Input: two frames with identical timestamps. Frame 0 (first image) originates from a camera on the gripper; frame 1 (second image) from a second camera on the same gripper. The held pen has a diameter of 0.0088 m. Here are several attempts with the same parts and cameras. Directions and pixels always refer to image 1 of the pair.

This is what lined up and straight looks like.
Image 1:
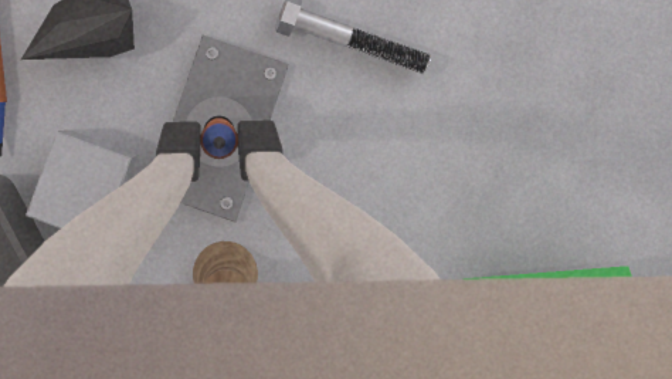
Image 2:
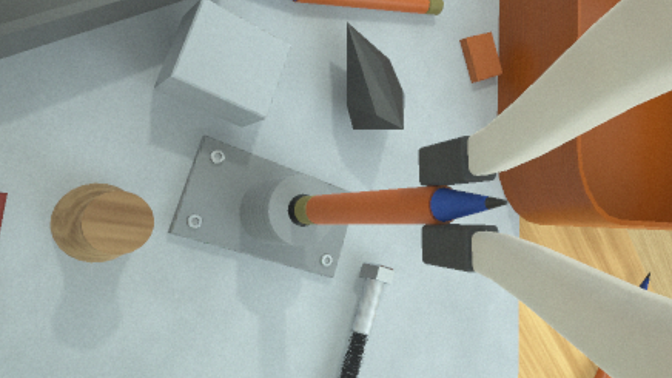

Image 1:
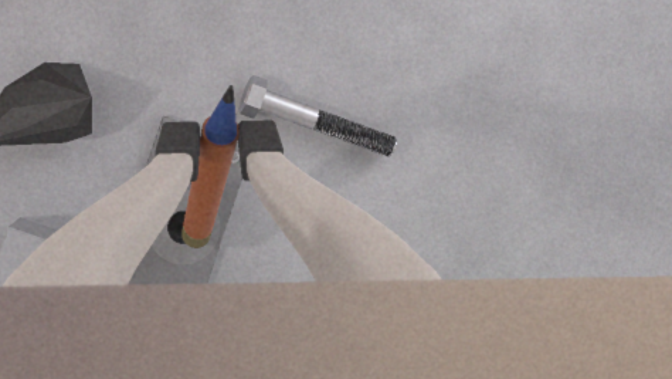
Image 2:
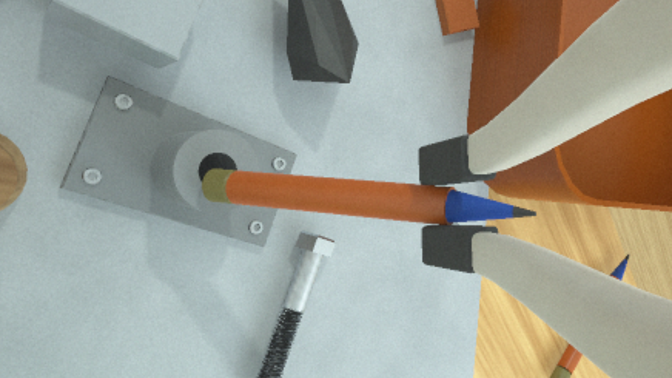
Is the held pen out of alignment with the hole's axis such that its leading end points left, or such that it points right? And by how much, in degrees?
left, 1°
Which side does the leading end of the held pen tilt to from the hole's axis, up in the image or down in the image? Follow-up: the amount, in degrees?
down, 29°
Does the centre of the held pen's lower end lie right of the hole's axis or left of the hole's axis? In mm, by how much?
right, 4 mm
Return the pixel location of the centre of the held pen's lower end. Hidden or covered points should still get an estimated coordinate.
[195, 235]
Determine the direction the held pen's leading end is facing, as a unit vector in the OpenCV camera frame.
[-0.11, 0.55, 0.83]

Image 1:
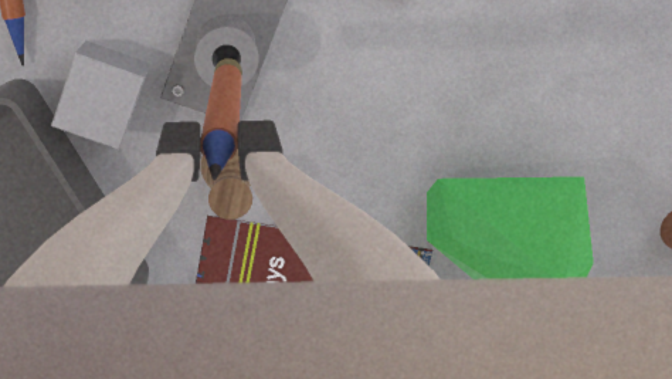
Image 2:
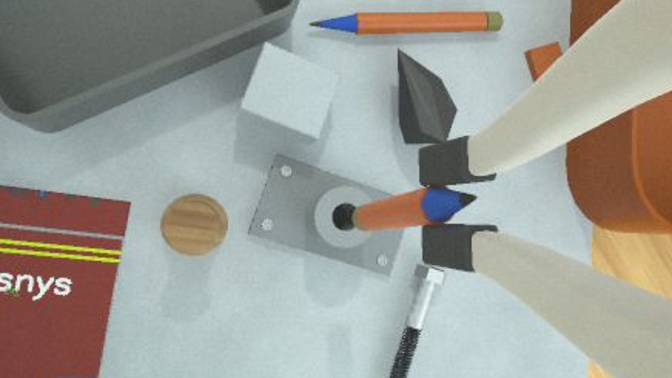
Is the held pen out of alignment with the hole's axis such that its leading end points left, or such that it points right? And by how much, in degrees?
right, 3°
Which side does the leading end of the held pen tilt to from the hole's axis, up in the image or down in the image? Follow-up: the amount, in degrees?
0°
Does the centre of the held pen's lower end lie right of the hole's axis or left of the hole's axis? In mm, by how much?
0 mm
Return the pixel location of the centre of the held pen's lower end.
[228, 71]
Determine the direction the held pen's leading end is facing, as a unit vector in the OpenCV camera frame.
[0.05, -0.23, 0.97]

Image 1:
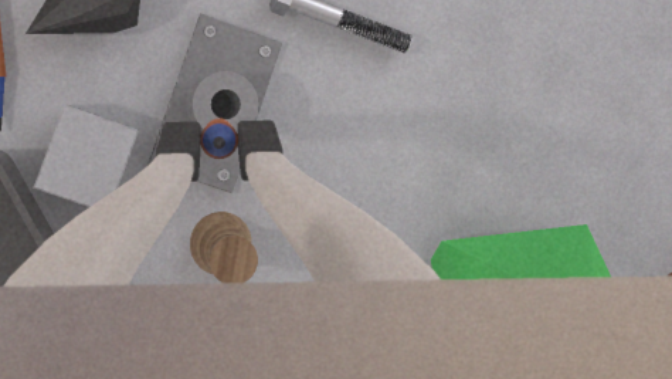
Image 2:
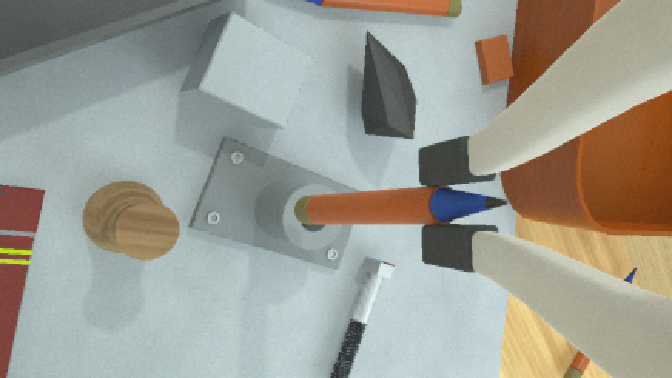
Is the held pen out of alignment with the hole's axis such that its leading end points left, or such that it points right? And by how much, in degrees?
right, 8°
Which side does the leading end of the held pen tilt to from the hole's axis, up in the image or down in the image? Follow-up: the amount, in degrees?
0°
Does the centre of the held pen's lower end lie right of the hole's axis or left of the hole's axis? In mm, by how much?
left, 4 mm
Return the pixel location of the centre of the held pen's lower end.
[219, 131]
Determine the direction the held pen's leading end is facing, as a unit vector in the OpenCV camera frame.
[0.01, 0.07, 1.00]
